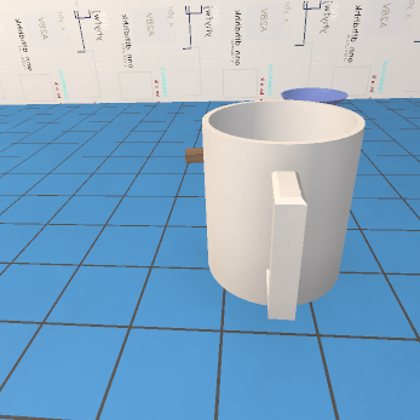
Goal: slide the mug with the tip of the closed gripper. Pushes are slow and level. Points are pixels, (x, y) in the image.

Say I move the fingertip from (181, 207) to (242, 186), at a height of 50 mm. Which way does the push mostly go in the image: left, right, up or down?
right

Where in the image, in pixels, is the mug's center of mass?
(275, 210)

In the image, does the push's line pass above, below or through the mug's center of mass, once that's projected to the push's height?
Above it

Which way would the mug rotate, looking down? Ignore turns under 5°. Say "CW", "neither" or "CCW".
CW
